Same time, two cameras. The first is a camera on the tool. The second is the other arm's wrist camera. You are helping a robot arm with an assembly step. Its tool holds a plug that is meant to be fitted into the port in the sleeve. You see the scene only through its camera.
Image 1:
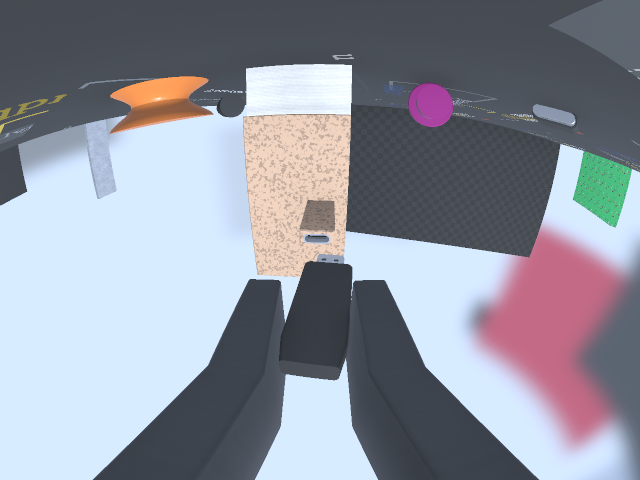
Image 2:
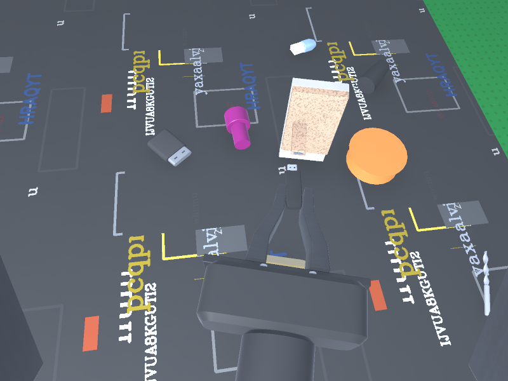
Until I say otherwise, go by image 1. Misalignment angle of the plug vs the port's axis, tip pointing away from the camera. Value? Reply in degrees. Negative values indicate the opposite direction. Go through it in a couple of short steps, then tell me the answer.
Tip at [331, 257]
30 mm back along its center line: [317, 329]
If it were straight, that would be at [329, 331]
The difference has a component of 0.5 px closer to the camera
At about 3.07 px/mm, that's 0.5 / 3.07 = 0.2 mm
Its tail end leans asin(0.2 / 30) = 0° that way
Final answer: 0

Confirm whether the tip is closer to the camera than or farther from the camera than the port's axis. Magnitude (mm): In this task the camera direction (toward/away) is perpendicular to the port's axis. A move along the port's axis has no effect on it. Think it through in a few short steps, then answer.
Image 1: tip at [331, 257], port at [316, 238]
Image 2: tip at [292, 165], port at [298, 153]
Let g be the gap along the axis, d the offset away from image 1's camera, and s the offset to the right in image 1
s ≈ 5.1 mm
In image 1 it looks 5.2 mm out along the axis: 0.47 g + 0.88 d - 0.05 s = 5.2
In image 2 it looks 9.9 mm out along the axis: 0.82 g - 0.56 d - 0.1 s = 9.9
Solving: g = 12.4 mm, d = -0.4 mm
Final answer: closer, 0.4 mm

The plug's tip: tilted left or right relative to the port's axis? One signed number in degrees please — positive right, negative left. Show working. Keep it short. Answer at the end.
Tip at [331, 257]
30 mm back along its center line: [317, 329]
If it were straight, that would be at [329, 331]
The difference has a component of 12.0 px left
At about 4.7 px/mm, that's 12.0 / 4.7 = 2.6 mm
Its tail end leans asin(2.6 / 30) = 5° that way, so its tip points right
Final answer: 5

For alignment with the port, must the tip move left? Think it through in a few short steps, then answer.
Tip at [331, 257], port at [316, 238]
Gap along the axis ≈ 12.4 mm
Pushed straight in, it lands at [331, 238]
Its miss has a component of 14.5 px right
Scale that way ≈ 2.86 px/mm
Offset = 14.5 / 2.86 = 5.1 mm
Final answer: yes
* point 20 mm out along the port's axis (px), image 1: [312, 271]
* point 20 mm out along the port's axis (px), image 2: [297, 173]
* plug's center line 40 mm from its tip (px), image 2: [294, 207]
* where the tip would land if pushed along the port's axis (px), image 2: [292, 153]

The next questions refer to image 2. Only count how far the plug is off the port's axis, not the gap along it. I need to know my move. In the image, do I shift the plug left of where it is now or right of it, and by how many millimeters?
Right of it, 5.1 mm

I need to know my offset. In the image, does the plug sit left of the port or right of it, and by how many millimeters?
Left of it, 5.1 mm
